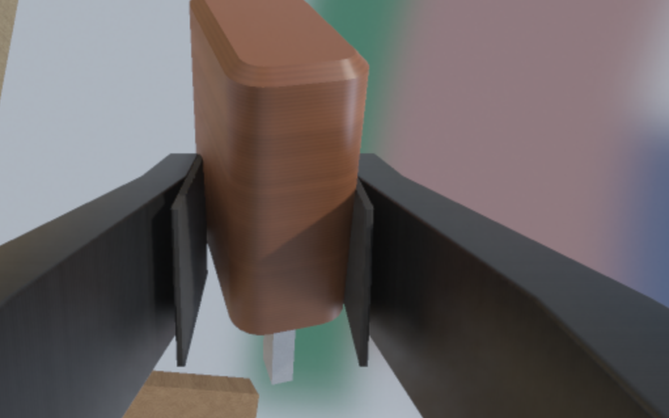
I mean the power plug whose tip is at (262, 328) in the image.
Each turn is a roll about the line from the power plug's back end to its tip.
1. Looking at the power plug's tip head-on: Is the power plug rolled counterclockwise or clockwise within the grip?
Clockwise

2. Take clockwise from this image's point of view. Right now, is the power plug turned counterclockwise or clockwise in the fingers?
Counterclockwise
